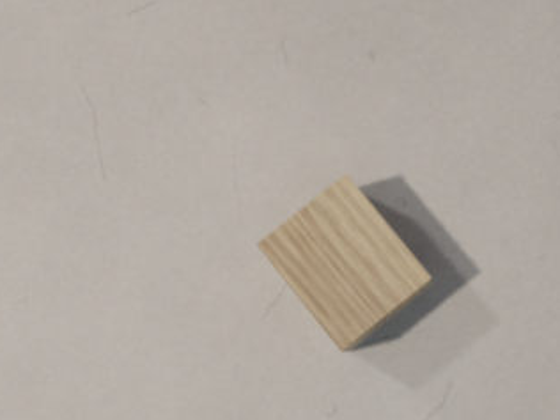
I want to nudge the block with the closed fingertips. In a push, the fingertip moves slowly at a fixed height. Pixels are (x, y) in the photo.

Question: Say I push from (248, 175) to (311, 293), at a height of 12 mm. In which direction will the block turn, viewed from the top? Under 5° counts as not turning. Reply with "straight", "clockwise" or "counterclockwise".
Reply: counterclockwise
